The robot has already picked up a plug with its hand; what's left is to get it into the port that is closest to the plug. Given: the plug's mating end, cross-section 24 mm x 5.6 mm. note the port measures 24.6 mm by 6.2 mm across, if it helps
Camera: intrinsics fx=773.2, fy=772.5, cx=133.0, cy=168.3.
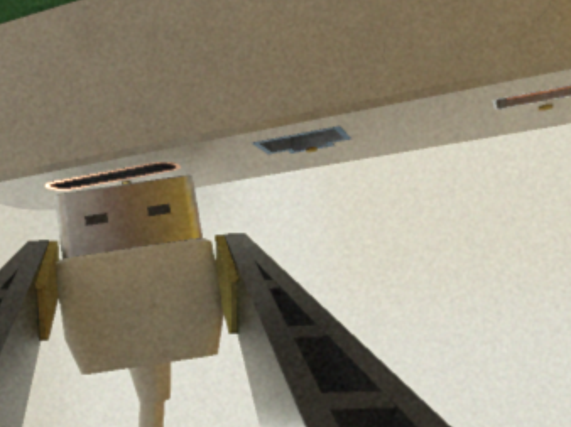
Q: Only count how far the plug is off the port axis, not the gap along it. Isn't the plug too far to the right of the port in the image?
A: Yes
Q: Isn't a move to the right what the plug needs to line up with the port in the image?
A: No
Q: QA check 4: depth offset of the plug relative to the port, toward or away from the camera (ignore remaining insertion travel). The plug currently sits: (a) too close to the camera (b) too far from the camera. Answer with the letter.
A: a
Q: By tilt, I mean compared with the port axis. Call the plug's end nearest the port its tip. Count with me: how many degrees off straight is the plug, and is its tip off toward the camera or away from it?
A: 4 degrees, toward the camera.
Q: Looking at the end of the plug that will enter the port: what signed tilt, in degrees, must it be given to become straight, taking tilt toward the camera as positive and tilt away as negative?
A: -4°
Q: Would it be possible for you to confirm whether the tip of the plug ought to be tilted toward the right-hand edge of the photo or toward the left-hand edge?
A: It ought to be tilted toward the right-hand edge.
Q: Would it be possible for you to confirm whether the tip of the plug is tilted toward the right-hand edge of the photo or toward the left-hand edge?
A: It is tilted toward the left-hand edge.
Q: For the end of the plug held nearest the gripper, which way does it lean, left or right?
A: right
